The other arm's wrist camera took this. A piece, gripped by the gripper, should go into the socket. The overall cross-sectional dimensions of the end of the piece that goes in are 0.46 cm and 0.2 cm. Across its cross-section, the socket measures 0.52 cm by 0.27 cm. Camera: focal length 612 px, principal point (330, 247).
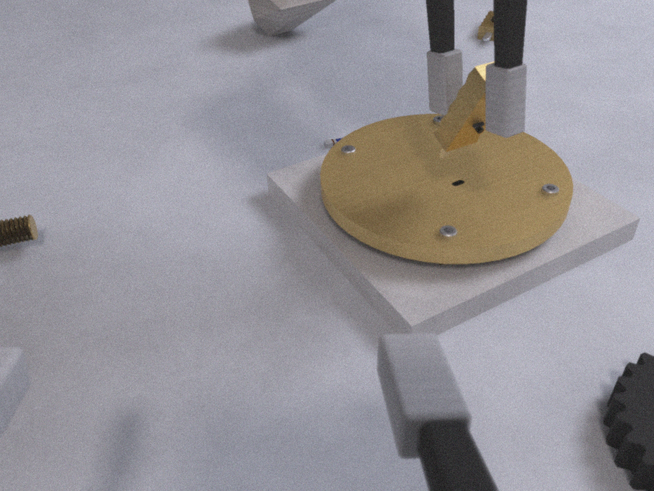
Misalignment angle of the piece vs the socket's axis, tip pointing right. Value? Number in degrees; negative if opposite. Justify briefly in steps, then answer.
Tip at (443, 156)
30 mm back along its center line: (480, 98)
If it were straight, that would be at (451, 74)
The difference has a component of 32.1 px right
At about 3.26 px/mm, that's 32.1 / 3.26 = 9.8 mm
Its rear end leans asin(9.8 / 30) = 19° that way, so its tip points left
=> -19

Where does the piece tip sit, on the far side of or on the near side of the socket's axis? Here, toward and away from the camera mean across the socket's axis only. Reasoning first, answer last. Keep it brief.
Tip at (443, 156), socket at (458, 183)
Gap along the axis ≈ 12.6 mm
Pushed straight in, it lands at (440, 186)
Its miss has a component of 4.8 px to the near side
Scale that way ≈ 1.51 px/mm
Offset = 4.8 / 1.51 = 3.2 mm
=> Near side

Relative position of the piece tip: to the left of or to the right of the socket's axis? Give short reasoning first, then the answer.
Tip at (443, 156), socket at (458, 183)
Gap along the axis ≈ 12.6 mm
Pushed straight in, it lands at (440, 186)
Its miss has a component of 17.5 px left
Scale that way ≈ 2.8 px/mm
Offset = 17.5 / 2.8 = 6.2 mm
=> Left

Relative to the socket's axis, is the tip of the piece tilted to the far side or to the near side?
Far side

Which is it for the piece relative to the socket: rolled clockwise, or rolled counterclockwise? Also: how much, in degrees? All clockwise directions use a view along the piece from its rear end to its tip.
Hard to tell from this view: probably between 18° clockwise and 17° counterclockwise. I'd look again from closer, or from another side.

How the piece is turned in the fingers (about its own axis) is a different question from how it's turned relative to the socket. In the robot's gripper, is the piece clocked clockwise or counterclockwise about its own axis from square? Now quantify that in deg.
Can't tell exactly from this view: somewhere between 6° clockwise and 28° counterclockwise. A closer look or another angle would help.

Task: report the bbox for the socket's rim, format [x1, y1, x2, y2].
[451, 179, 464, 186]

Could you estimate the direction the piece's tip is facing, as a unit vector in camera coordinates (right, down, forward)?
[-0.23, 0.46, 0.86]
